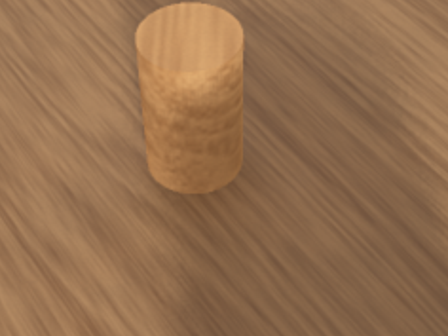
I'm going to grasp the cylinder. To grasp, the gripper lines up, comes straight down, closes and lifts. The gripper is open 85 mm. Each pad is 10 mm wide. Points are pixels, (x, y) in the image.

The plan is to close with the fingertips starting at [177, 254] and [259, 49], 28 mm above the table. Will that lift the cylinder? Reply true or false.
false
